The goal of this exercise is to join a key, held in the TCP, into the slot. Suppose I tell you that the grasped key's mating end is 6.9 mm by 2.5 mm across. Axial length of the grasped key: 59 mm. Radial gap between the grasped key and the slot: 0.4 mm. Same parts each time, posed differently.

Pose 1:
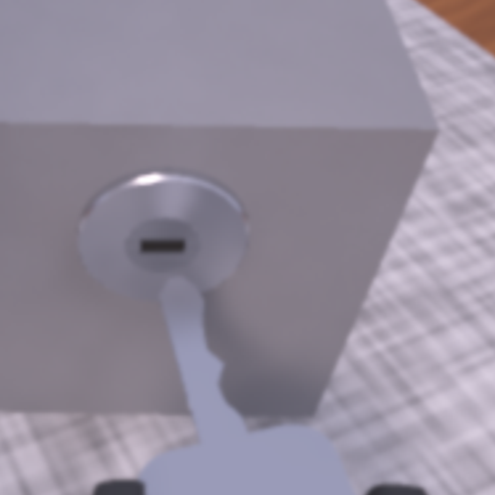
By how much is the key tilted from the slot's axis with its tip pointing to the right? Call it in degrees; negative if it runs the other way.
-10
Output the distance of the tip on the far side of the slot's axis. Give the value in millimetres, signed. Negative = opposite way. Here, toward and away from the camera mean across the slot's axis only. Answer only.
1.7
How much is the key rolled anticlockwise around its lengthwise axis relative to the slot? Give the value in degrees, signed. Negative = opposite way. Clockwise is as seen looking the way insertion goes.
10
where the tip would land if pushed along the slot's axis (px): [174, 252]
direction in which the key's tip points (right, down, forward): [-0.16, -0.79, 0.60]

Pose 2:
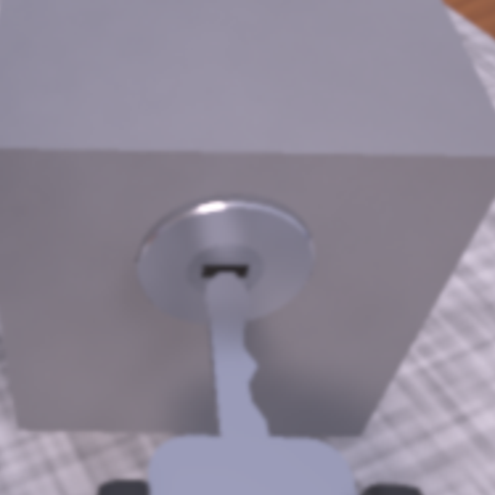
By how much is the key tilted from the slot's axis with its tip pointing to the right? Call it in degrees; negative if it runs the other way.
0
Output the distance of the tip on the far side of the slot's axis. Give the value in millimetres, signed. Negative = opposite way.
0.0
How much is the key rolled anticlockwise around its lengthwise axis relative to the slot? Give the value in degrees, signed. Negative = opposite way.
0
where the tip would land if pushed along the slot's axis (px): [224, 271]
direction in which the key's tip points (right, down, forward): [0.02, -0.81, 0.59]

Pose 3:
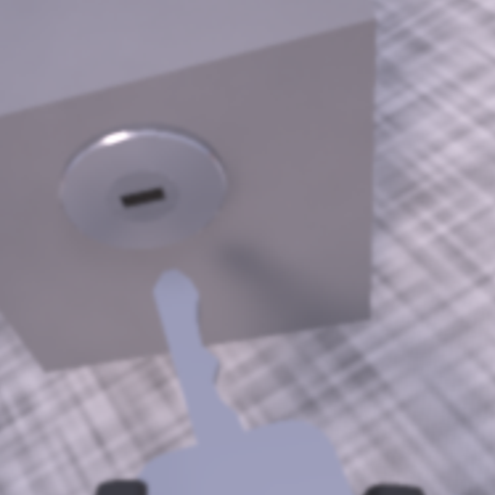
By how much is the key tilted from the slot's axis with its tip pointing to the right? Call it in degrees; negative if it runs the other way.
-10
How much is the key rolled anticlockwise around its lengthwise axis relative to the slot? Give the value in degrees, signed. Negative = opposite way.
-3
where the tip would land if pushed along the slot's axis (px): [164, 196]
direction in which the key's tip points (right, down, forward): [-0.18, -0.81, 0.56]

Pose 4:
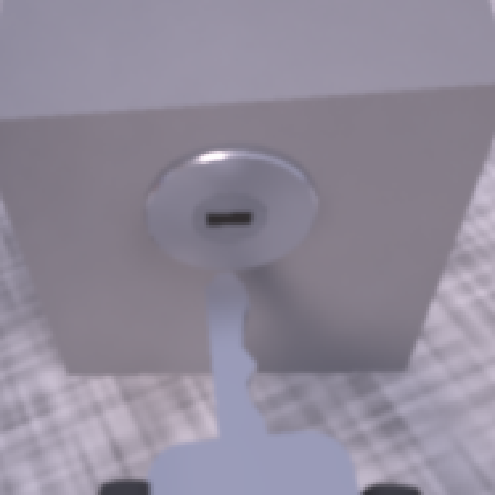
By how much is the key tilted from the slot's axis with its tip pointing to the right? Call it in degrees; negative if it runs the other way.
-4
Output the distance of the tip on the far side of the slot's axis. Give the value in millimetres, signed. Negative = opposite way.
1.7
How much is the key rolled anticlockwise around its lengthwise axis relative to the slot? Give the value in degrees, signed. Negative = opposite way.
4
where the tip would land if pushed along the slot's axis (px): [224, 225]
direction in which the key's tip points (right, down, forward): [0.02, -0.81, 0.59]
